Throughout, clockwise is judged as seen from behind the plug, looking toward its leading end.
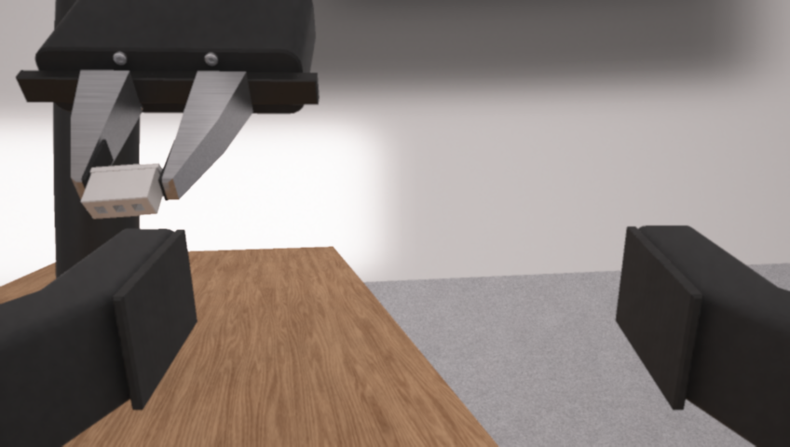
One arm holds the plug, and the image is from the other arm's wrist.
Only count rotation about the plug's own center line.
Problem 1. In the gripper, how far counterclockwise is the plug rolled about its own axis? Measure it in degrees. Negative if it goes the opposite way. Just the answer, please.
-6

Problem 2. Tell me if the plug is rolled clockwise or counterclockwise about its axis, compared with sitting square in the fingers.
Clockwise
